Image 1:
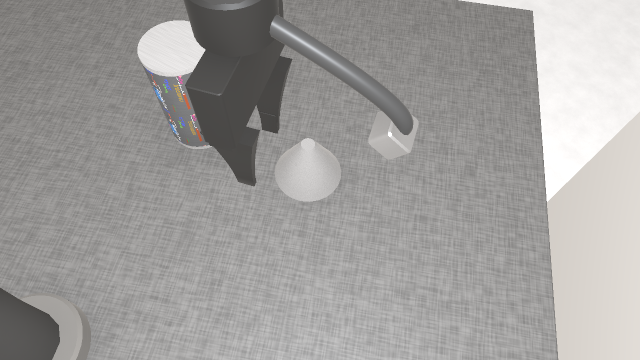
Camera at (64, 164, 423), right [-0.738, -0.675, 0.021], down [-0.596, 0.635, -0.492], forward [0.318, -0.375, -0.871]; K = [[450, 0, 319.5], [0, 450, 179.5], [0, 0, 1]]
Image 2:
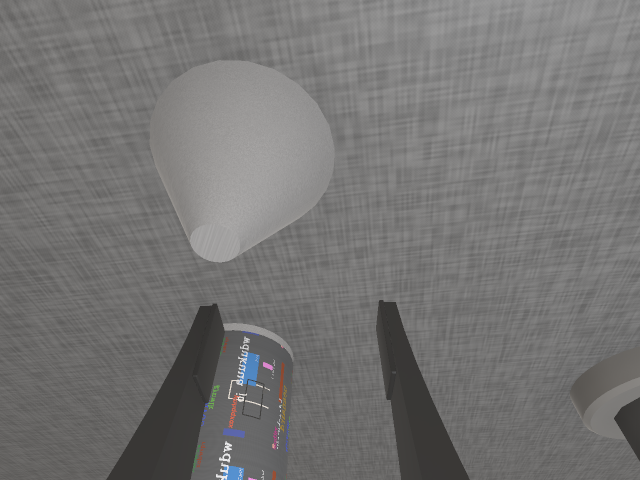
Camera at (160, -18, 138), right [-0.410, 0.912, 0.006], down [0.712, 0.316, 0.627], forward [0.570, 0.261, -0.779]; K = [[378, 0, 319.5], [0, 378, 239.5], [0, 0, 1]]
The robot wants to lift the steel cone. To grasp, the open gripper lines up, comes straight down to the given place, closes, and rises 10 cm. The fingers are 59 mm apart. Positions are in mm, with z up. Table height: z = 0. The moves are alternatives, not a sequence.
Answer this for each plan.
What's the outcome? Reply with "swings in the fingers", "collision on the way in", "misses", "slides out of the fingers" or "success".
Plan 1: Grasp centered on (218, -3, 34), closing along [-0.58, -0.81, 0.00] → slides out of the fingers
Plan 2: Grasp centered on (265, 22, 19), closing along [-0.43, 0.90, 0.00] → misses
